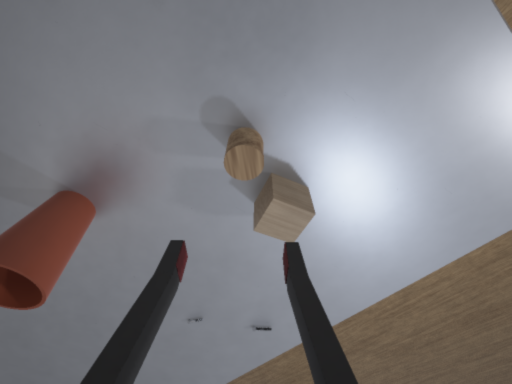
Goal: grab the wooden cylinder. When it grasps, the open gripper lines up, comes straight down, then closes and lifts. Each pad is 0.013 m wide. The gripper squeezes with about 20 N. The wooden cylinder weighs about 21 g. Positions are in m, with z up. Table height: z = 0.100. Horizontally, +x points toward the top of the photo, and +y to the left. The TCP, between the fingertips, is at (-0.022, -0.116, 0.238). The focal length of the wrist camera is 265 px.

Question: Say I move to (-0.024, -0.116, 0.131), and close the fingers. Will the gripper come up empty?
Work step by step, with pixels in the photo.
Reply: Open fingertips: (213, 158) and (273, 159)
Their height above the table: 0.031 m
Way in: clear.
The fingers overlap it by 0.007 m from their tips.
Width at the pads: 0.034 m
Once gripped, the pads press on it head-on.
Weight: about 21 g
Center of mass: (244, 153), 0.001 m horizontally from the middle of where it's gripped
The pads can hold that.
Answer: No.
